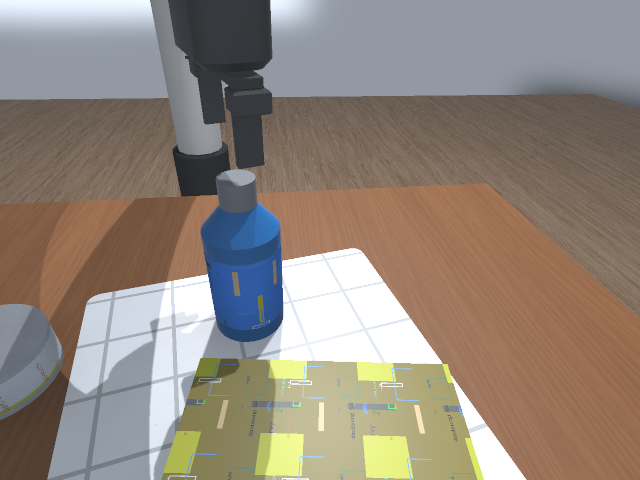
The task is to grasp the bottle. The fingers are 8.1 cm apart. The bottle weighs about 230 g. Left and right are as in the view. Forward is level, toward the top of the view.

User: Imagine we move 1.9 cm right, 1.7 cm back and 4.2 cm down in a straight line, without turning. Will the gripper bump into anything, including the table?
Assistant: No
